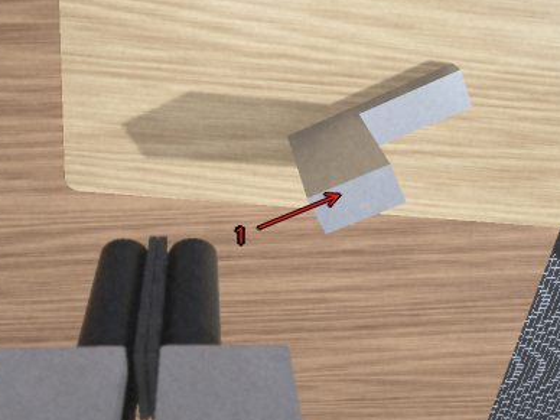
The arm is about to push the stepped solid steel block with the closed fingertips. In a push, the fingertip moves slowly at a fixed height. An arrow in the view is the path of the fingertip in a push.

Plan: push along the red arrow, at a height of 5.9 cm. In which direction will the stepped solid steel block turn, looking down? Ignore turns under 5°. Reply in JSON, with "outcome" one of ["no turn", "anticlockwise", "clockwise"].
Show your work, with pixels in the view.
The push goes from (259, 227) to (338, 195).
In the view, it goes mostly right.
The center of mass is at (354, 155). Projected to the push's height, it's at (367, 179).
The push's line passes through the center of mass.
Pushing right, through the center of mass, slides it with almost no turn.
Answer: {"outcome": "no turn"}
